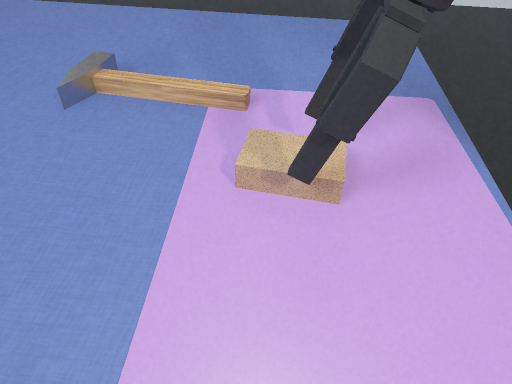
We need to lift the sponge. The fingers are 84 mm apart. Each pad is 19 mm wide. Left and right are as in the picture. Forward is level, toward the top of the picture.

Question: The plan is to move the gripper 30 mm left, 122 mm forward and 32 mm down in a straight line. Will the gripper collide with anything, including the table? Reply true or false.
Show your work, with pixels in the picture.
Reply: Path of the gripper's tip: [307, 142] to [267, 105]
Height above the table: 41 mm to 10 mm
After 52 mm, a finger hits the sponge at [289, 154].
Answer: true
